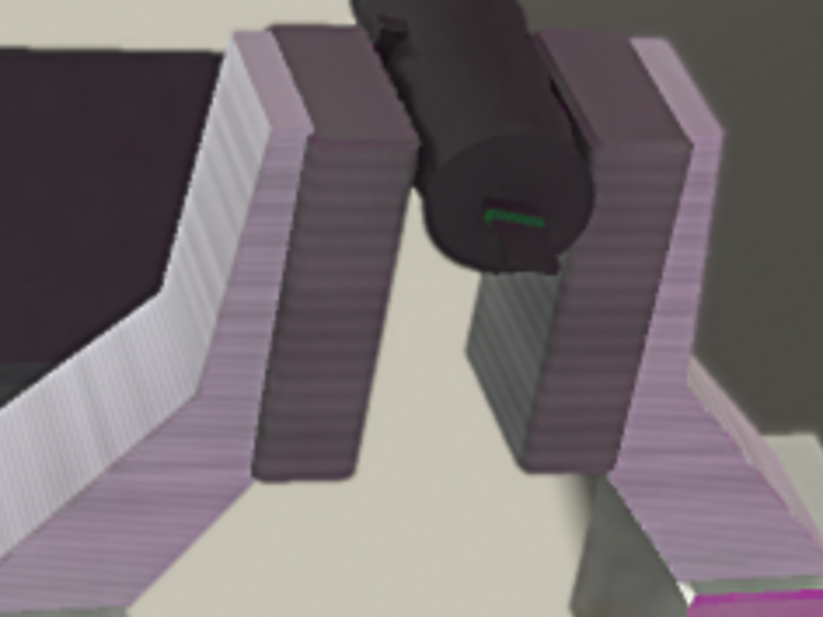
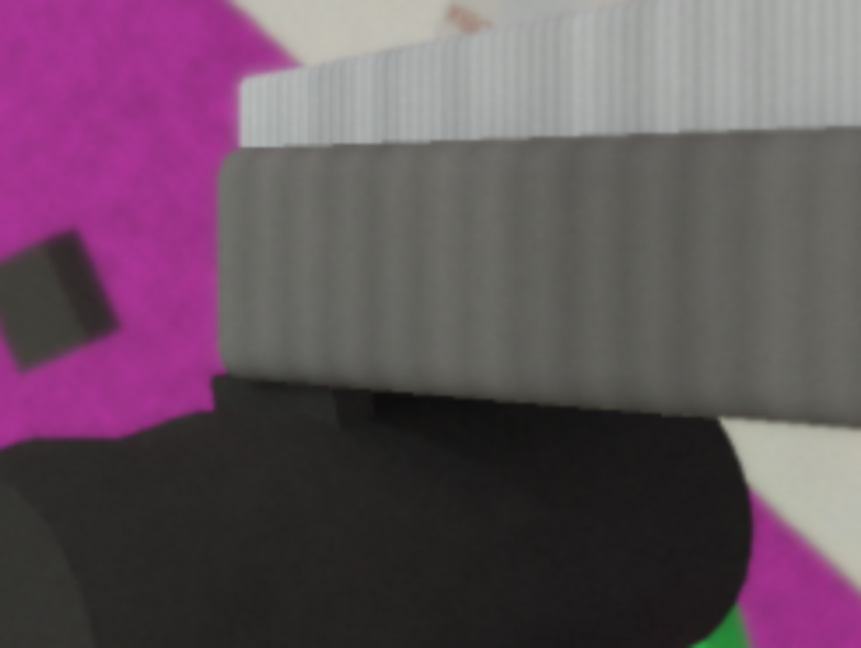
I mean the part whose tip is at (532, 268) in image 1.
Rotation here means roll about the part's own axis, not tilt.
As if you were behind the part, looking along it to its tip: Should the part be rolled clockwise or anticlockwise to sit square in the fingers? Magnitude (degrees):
Clockwise, 9°

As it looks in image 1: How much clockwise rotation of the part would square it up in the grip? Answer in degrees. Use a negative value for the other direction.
-9

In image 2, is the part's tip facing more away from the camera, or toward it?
Away
